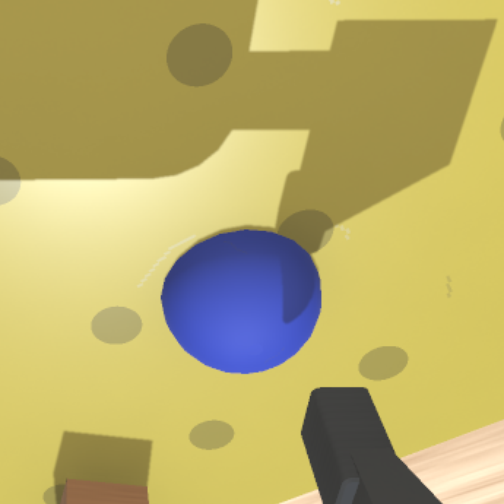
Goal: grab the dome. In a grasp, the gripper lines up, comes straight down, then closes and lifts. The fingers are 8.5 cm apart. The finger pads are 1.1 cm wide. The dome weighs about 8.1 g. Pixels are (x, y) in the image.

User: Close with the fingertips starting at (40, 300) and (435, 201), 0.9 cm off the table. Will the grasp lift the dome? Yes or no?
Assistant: No
